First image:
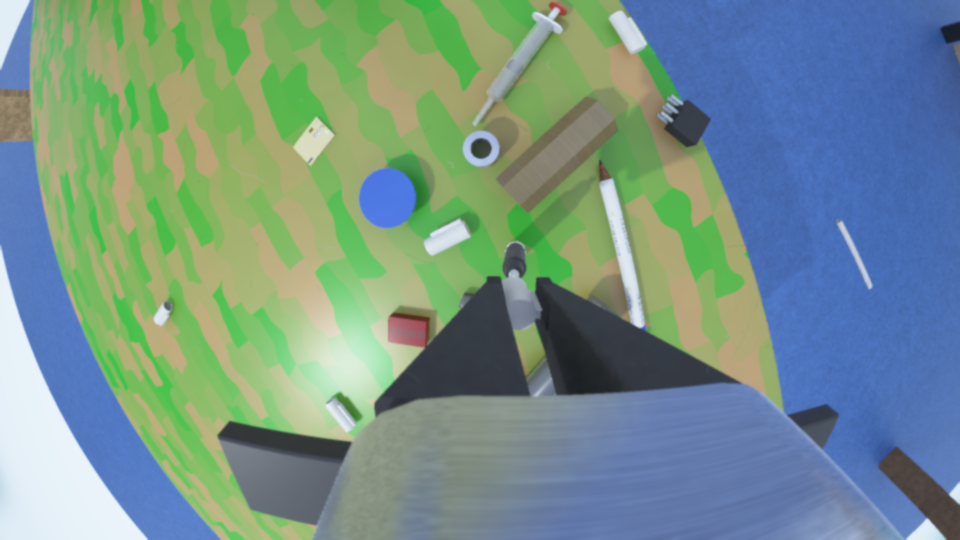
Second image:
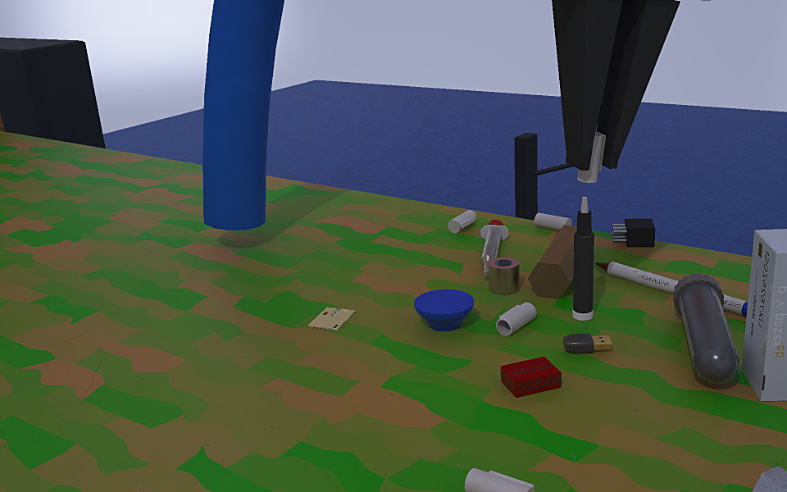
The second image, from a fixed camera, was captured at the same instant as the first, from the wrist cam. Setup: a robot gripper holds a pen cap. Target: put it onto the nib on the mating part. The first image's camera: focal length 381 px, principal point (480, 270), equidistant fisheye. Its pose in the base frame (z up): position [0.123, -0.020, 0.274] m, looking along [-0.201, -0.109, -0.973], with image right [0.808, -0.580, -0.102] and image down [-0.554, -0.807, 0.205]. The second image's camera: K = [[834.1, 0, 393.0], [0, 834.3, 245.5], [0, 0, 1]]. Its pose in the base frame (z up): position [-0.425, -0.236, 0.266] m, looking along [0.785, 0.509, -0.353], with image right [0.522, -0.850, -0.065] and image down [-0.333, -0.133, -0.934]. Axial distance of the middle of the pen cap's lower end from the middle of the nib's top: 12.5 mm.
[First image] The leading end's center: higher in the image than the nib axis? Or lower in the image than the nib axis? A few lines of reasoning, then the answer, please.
Leading end at (513, 289), nib at (513, 278)
Gap along the axis ≈ 12.5 mm
Pushed straight on, it lands at (513, 283)
Its miss has a component of 4.1 px down in the image
Scale that way ≈ 1.96 px/mm
Offset = 4.1 / 1.96 = 2.1 mm
So: Lower
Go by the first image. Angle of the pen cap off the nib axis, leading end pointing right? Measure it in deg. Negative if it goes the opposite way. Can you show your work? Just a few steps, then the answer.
Leading end at (513, 289)
30 mm back along its center line: (519, 313)
If it were straight, that would be at (511, 308)
The difference has a component of 7.9 px right
At about 2.56 px/mm, that's 7.9 / 2.56 = 3.1 mm
Its tail end leans asin(3.1 / 30) = 6° that way, so its leading end points left
So: -6
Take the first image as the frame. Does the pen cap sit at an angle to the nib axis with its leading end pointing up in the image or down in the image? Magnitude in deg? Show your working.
Leading end at (513, 289)
30 mm back along its center line: (519, 313)
If it were straight, that would be at (511, 308)
The difference has a component of 4.2 px down in the image
At about 2.43 px/mm, that's 4.2 / 2.43 = 1.7 mm
Its tail end leans asin(1.7 / 30) = 3° that way, so its leading end points up in the image
So: 3 deg up
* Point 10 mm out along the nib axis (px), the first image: (513, 283)
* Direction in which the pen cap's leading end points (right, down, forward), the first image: [0.00, -0.26, 0.96]
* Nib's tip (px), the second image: (584, 197)
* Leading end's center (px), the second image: (586, 180)
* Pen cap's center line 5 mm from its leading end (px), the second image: (587, 173)
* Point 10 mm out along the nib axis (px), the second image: (584, 183)
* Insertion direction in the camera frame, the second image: [0.06, 0.93, 0.35]
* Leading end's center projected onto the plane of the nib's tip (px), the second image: (586, 198)
